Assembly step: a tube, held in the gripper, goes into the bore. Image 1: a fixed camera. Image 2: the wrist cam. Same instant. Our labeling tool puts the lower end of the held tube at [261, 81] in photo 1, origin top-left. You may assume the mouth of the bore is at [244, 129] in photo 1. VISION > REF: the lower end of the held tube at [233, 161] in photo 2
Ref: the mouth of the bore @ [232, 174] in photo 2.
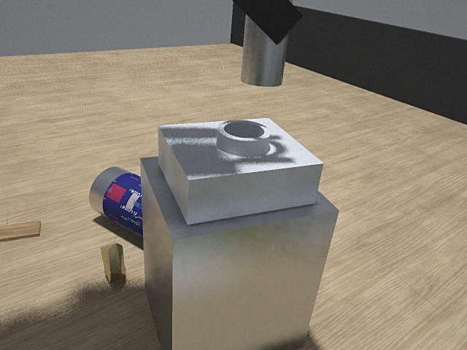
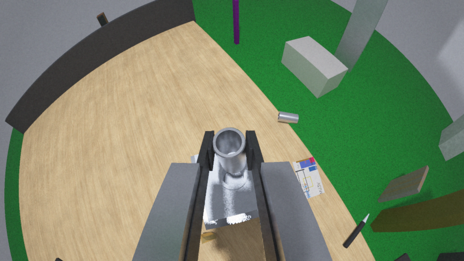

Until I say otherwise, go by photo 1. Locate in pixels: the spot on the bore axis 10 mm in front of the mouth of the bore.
[245, 114]

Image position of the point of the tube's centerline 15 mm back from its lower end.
[264, 54]

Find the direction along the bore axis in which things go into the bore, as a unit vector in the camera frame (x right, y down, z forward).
[-0.08, 0.87, 0.49]

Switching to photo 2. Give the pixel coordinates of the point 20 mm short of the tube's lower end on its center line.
[231, 154]

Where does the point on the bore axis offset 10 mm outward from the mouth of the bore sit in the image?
[232, 172]

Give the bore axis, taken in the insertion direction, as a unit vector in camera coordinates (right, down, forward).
[0.03, 0.44, 0.90]

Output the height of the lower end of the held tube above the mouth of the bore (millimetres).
30

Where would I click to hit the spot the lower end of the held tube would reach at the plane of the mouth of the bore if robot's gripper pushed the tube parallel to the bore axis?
[234, 169]

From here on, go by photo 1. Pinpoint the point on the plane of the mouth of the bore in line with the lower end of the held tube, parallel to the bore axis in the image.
[255, 131]

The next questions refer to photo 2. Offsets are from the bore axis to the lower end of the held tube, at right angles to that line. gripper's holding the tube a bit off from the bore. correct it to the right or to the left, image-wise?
to the left

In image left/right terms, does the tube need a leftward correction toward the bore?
Yes

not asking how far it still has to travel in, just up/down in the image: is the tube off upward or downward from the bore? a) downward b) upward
b

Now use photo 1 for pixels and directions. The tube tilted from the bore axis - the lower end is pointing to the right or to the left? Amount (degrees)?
1° right

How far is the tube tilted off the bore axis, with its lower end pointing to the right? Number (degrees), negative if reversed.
1
